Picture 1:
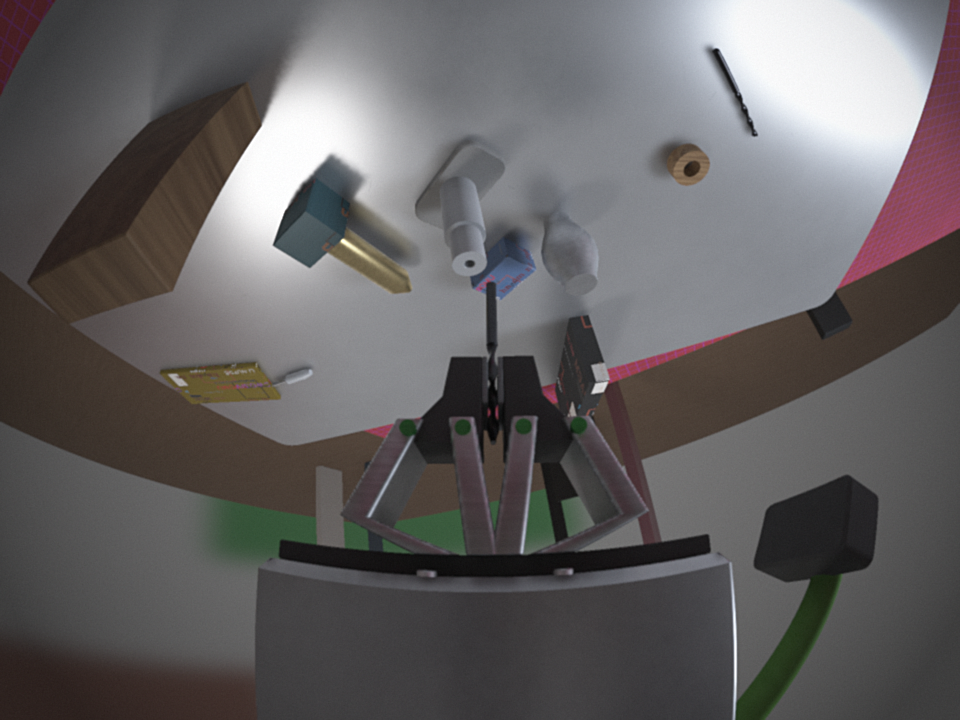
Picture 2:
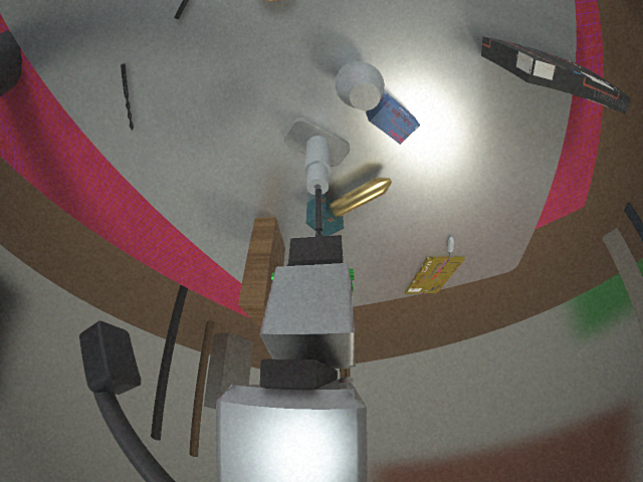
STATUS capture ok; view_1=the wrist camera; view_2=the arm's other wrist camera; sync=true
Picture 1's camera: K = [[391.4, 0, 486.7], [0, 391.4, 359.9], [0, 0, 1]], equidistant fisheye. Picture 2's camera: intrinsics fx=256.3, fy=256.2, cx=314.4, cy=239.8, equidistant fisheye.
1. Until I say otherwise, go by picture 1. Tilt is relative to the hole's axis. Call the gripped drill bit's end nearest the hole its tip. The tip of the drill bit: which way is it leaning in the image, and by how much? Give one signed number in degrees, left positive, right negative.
-7.7°

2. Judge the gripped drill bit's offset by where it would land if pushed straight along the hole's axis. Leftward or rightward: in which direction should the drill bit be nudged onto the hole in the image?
Leftward

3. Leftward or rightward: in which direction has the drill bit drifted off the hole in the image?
Rightward

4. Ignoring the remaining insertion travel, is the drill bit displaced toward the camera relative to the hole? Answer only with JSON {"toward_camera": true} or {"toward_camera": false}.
{"toward_camera": false}
